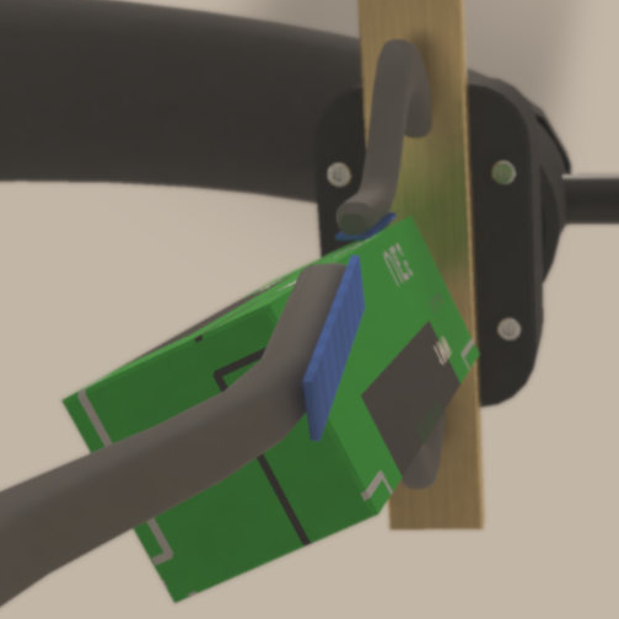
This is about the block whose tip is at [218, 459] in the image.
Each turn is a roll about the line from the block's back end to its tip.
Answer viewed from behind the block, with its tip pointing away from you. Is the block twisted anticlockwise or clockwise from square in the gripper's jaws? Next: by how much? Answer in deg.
clockwise, 24.2°

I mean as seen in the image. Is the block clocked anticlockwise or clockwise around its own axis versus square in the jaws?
anticlockwise

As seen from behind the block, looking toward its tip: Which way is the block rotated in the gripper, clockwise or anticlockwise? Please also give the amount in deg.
clockwise, 24.2°

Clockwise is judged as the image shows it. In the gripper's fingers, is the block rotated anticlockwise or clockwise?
anticlockwise
